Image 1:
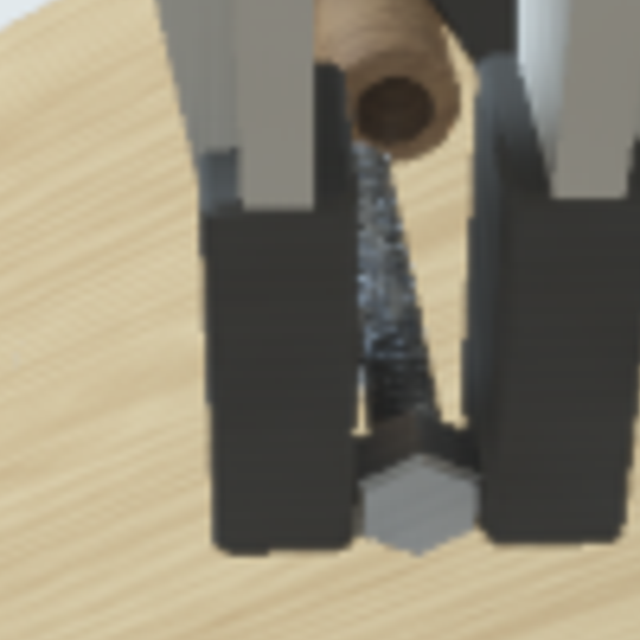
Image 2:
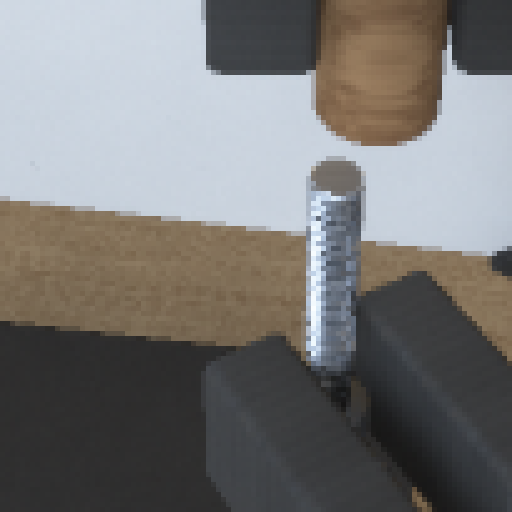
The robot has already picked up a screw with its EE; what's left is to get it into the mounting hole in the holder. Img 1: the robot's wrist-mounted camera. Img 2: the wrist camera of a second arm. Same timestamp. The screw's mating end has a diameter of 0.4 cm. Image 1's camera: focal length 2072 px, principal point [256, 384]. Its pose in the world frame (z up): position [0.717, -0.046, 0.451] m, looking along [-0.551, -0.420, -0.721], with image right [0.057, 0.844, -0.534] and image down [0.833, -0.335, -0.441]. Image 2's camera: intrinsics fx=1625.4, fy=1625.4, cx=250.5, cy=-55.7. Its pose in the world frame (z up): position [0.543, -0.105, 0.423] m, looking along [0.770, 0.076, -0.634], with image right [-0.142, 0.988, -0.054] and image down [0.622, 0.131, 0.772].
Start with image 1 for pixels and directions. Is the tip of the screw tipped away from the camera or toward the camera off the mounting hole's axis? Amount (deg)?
0 degrees
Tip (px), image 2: [337, 176]
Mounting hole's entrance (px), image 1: [394, 111]
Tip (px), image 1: [359, 170]
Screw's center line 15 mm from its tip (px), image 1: [388, 331]
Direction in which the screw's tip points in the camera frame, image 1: [-0.07, -0.66, 0.75]
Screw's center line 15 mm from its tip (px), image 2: [330, 315]
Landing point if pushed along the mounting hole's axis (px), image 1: [349, 116]
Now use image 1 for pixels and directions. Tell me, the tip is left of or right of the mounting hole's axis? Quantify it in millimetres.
Left, 2.7 mm
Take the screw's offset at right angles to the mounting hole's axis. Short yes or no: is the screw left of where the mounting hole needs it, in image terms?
Yes
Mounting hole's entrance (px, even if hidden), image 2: [376, 105]
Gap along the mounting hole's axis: 5.7 mm
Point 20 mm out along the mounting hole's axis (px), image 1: [437, 317]
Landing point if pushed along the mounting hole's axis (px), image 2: [340, 117]
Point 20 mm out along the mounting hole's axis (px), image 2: [363, 297]
